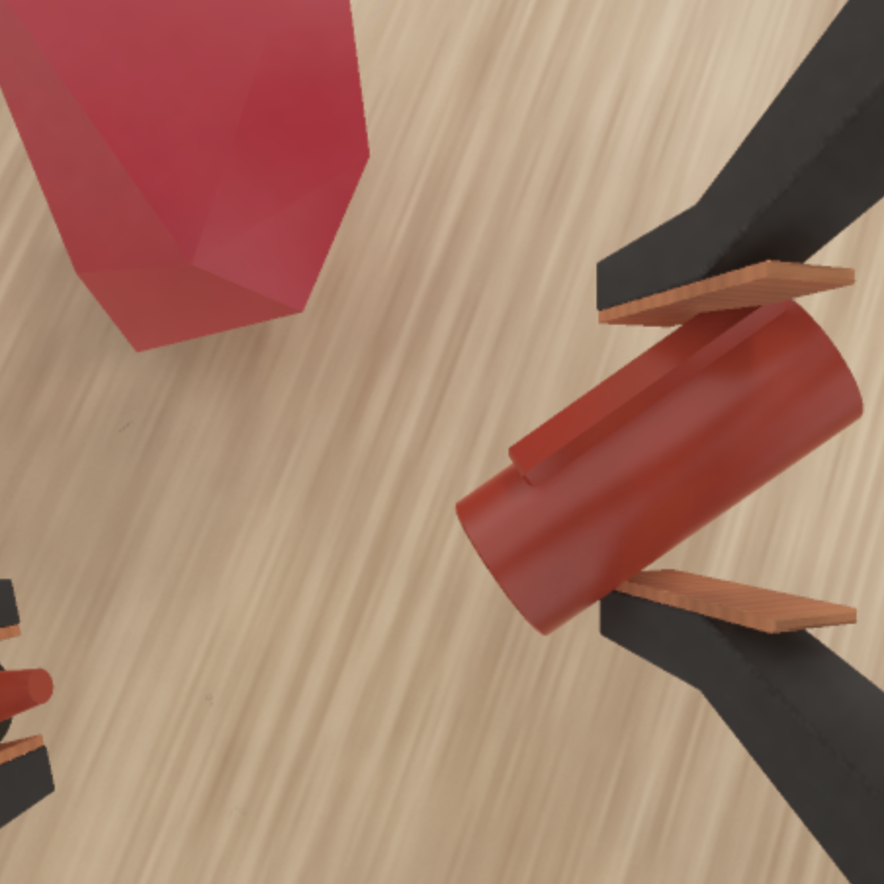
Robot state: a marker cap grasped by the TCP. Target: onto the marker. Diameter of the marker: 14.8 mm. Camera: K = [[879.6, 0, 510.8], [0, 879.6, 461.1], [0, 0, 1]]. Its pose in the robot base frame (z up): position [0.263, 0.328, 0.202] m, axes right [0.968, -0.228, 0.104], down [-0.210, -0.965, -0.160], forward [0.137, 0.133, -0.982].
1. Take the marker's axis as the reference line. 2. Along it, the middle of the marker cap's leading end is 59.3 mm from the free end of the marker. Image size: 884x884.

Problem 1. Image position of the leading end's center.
(500, 569)
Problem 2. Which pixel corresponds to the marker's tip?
(40, 685)
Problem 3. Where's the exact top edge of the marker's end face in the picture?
(38, 668)
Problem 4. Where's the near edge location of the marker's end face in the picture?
(28, 688)
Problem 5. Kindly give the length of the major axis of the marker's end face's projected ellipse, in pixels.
35
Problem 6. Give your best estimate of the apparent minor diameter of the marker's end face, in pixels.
25
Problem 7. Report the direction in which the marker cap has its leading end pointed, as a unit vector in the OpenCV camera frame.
[-0.82, 0.58, 0.04]
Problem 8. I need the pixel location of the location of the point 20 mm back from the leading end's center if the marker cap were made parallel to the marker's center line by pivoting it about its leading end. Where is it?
(657, 531)
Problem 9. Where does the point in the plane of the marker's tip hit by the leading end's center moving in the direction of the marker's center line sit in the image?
(84, 669)
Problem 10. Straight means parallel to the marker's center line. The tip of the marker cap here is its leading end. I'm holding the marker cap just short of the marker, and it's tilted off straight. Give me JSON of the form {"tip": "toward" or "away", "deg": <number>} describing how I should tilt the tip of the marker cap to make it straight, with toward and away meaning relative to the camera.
{"tip": "away", "deg": 4}
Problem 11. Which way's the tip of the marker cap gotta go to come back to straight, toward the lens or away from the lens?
Away
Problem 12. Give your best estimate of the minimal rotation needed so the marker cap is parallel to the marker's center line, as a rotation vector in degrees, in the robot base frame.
[6, -3, -20]
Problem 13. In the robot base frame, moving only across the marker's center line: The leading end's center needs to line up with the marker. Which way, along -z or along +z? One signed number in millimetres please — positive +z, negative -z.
8.1
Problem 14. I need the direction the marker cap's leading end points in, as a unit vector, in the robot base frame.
[-0.90, -0.37, -0.22]
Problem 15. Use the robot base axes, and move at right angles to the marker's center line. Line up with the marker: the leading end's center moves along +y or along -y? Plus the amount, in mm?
0.9 mm -y
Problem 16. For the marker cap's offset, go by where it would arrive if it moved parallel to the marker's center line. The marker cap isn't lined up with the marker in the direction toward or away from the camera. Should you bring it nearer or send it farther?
Nearer
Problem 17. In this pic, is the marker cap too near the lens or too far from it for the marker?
Too far
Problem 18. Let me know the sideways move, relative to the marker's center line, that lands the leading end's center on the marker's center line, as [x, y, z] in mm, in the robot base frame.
[-2.5, -0.9, 8.1]
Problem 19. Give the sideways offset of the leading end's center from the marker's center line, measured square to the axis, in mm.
8.5
